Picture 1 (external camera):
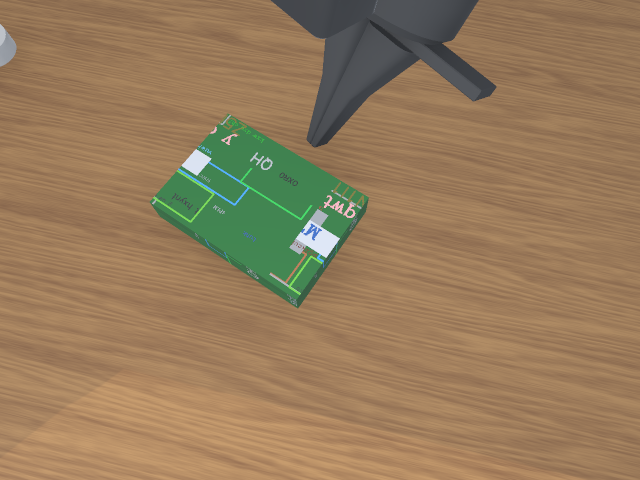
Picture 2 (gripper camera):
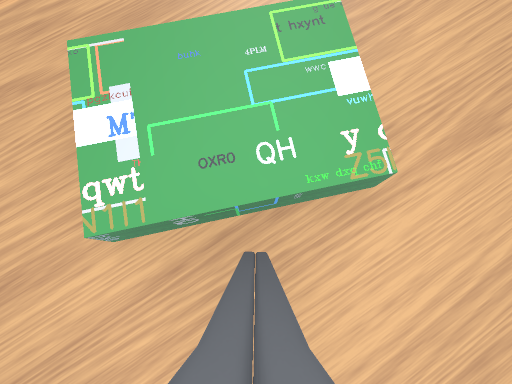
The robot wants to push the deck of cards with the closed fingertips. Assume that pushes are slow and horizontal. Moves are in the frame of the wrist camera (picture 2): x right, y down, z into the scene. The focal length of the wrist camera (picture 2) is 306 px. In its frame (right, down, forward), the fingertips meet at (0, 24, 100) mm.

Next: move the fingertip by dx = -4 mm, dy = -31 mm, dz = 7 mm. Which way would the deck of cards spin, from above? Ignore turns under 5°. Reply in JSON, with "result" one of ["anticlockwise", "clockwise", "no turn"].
{"result": "no turn"}

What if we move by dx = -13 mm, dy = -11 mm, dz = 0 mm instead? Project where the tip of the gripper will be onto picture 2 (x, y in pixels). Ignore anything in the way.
(216, 233)
